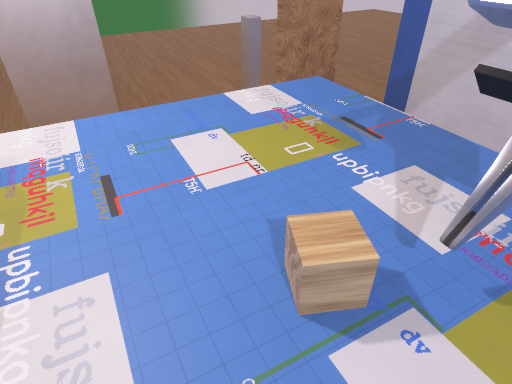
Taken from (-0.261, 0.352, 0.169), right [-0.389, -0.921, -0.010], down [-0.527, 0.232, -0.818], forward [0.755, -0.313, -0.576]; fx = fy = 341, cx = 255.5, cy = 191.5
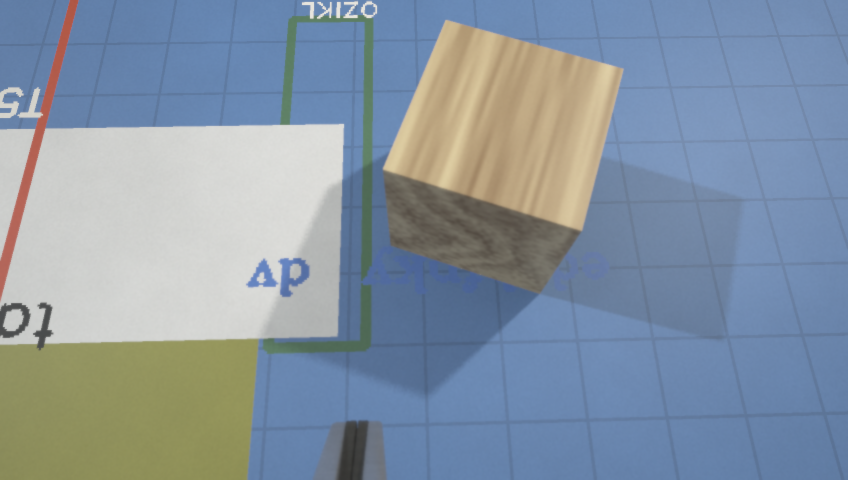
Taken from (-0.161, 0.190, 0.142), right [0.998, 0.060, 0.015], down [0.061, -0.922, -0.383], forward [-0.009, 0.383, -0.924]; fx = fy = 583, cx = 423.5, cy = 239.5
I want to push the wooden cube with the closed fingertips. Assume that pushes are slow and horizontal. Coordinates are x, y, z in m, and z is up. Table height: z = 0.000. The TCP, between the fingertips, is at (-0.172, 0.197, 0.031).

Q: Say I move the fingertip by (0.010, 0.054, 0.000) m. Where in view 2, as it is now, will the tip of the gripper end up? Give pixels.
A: (429, 173)

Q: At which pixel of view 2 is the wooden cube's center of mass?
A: (495, 165)

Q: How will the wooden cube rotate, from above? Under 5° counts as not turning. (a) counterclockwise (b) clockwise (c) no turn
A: b

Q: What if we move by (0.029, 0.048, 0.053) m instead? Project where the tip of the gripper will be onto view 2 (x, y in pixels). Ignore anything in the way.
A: (582, 18)

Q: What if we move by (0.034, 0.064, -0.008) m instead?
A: (534, 159)

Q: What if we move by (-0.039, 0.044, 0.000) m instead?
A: (193, 200)

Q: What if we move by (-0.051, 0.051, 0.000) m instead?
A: (148, 168)
